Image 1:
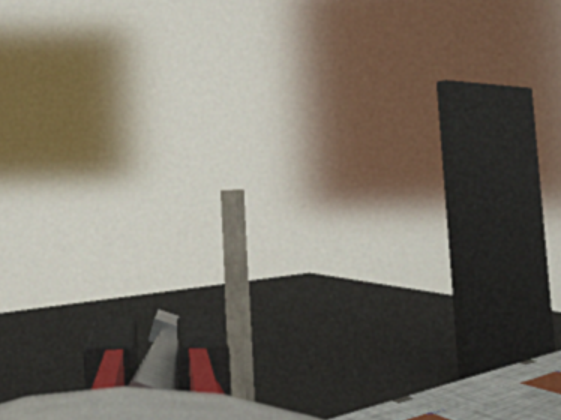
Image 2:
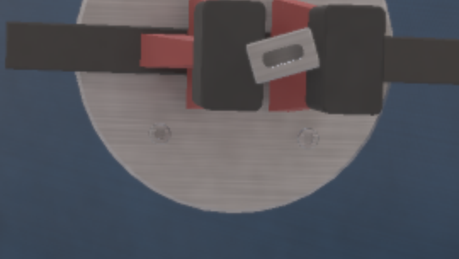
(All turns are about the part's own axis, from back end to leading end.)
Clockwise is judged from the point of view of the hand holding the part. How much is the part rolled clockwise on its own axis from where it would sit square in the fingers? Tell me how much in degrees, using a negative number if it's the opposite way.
+17.7
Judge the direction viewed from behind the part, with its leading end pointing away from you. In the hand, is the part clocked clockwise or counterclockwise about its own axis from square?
clockwise
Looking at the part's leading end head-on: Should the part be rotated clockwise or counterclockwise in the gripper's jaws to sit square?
clockwise
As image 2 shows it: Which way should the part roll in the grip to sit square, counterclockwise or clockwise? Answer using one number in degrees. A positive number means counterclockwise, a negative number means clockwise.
-17.7
